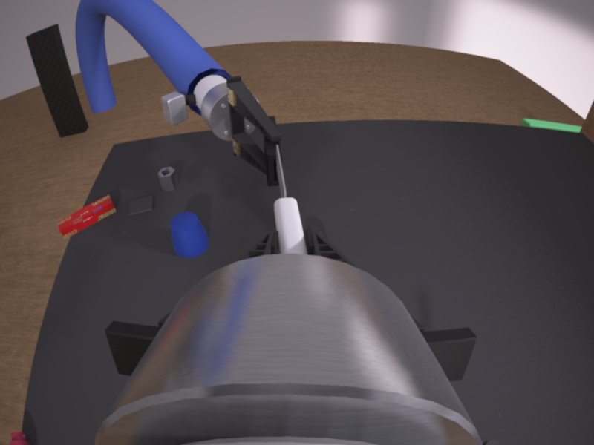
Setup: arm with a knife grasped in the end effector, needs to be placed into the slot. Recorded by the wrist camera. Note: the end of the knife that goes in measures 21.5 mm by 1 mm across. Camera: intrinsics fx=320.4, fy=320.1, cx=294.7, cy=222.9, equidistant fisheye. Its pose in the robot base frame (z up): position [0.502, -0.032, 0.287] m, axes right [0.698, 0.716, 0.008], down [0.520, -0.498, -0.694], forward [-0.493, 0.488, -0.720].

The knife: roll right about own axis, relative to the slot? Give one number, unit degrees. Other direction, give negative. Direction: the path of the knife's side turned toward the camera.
0
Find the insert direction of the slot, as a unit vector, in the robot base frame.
[-0.80, 0.60, -0.05]
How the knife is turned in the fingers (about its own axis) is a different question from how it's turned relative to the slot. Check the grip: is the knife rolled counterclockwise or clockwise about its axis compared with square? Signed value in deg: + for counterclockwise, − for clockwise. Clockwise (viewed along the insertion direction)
0
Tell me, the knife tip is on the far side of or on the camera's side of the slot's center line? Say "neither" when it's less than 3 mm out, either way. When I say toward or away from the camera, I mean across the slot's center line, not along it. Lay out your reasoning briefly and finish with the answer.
Tip at (276, 152), slot at (275, 170)
Gap along the axis ≈ 11.5 mm
Pushed straight in, it lands at (275, 144)
Its miss has a component of 24.9 px towards the camera
Scale that way ≈ 1.04 px/mm
Offset = 24.9 / 1.04 = 23.9 mm
So: camera's side
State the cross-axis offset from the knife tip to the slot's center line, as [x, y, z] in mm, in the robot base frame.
[0.3, -1.6, -24.2]
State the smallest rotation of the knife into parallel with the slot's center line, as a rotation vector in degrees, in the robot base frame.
[0, 0, 0]
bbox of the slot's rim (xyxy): [273, 158, 276, 181]
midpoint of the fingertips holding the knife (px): (292, 239)
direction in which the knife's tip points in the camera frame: [-0.13, -0.68, 0.72]
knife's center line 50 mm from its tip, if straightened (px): (283, 191)
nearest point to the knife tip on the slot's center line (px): (276, 178)
